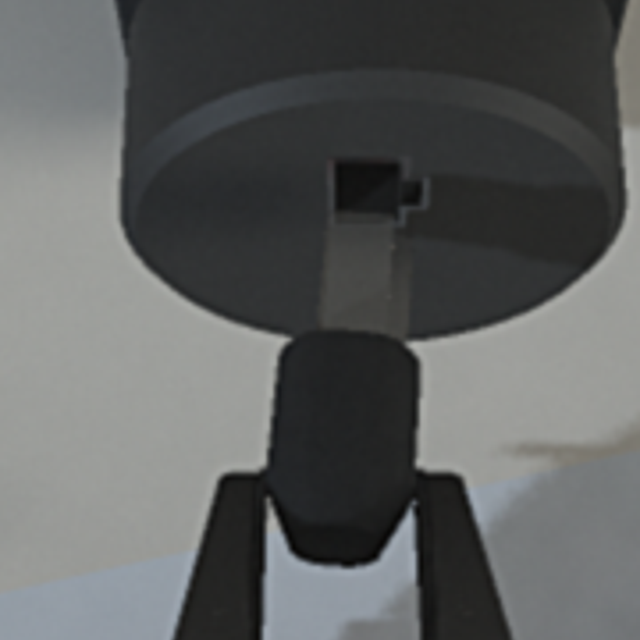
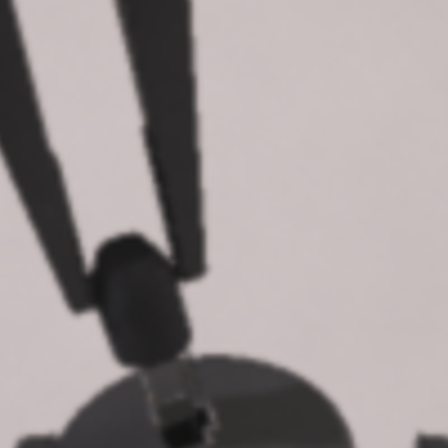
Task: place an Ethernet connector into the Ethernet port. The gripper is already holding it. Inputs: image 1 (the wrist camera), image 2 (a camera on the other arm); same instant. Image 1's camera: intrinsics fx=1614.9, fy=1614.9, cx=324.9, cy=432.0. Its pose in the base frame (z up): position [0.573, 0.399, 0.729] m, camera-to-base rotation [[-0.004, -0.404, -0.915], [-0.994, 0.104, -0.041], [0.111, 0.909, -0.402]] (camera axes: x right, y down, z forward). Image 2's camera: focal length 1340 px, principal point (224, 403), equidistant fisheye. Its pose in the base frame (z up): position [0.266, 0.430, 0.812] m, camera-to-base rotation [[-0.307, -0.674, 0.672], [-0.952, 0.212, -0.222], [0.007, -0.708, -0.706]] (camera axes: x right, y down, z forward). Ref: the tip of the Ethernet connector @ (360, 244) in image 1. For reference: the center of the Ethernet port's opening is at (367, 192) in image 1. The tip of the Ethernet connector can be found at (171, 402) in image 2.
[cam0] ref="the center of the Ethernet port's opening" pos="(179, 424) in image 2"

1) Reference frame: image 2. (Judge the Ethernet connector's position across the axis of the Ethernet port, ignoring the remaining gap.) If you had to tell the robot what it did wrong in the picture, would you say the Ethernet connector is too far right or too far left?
I'd say it's too far left.
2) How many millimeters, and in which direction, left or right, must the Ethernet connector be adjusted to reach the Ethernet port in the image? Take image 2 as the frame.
0.8 mm, right
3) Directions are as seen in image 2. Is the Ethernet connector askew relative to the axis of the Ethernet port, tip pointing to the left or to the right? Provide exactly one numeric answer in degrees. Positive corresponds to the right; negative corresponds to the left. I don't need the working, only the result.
5
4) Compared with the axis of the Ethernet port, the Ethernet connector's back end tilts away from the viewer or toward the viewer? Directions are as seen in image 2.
away
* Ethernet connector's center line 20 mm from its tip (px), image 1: (346, 412)
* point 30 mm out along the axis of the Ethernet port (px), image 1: (371, 456)
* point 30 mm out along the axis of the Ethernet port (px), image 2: (157, 302)
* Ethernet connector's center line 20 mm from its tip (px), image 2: (144, 317)
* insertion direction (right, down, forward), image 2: [0.10, 0.68, 0.73]
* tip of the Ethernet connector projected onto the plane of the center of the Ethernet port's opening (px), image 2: (175, 426)
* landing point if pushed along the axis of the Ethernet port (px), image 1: (359, 193)
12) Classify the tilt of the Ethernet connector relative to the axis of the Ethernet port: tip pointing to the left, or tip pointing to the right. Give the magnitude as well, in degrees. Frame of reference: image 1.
4 degrees right
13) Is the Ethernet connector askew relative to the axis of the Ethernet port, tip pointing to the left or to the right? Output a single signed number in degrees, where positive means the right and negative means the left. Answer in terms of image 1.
4
